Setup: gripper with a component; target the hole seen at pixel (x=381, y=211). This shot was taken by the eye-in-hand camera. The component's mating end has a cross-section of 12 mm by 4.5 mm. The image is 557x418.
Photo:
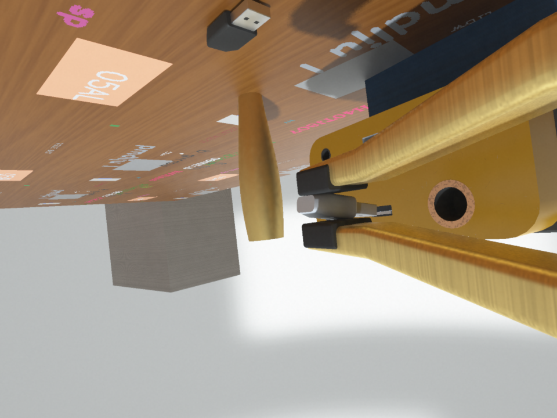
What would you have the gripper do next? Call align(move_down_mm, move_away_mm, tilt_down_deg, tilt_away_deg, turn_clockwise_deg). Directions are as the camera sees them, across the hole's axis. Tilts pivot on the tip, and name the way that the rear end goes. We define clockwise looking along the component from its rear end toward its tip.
align(0.9, 13.9, 10, 1, -1)
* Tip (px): (365, 211)
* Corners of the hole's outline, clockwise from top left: (370, 207), (391, 204), (392, 215), (371, 217)
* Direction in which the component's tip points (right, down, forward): [0.84, 0.08, 0.54]
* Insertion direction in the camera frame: [0.84, -0.08, 0.54]
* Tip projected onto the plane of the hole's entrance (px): (405, 206)
